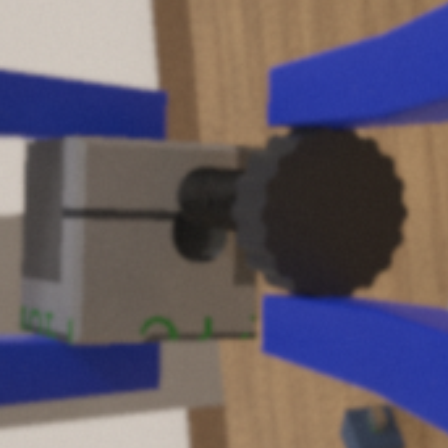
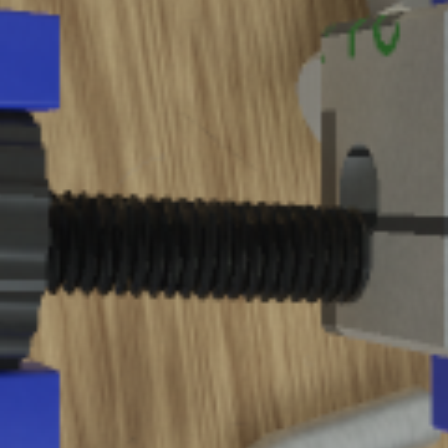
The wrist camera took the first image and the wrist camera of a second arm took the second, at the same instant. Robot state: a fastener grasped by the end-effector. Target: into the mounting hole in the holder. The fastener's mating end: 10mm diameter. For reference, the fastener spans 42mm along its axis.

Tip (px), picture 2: (354, 255)
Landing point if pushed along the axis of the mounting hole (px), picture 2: (358, 255)
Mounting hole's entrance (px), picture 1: (200, 232)
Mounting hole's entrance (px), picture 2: (358, 195)
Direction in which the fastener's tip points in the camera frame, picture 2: [0.89, 0.06, 0.45]
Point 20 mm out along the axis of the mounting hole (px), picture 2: (163, 196)

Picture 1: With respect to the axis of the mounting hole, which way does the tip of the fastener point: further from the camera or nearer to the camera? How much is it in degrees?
0 deg
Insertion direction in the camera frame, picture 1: [-0.50, -0.02, 0.87]
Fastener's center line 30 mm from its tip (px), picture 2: (54, 242)
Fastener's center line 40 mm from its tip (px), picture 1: (330, 213)
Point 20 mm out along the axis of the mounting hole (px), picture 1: (258, 235)
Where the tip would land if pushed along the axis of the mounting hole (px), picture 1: (201, 195)
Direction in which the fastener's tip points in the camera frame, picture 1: [-0.50, -0.08, 0.86]
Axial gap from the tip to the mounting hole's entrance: 0.4 mm

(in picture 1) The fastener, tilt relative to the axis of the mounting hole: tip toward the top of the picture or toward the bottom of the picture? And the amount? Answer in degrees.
Up, 3 deg

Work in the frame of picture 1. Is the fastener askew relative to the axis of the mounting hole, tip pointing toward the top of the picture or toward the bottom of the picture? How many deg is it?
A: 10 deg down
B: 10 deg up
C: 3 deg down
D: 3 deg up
D
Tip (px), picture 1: (202, 195)

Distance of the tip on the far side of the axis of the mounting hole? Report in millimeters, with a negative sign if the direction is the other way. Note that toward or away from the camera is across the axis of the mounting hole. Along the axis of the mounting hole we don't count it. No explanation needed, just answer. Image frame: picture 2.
+0.2
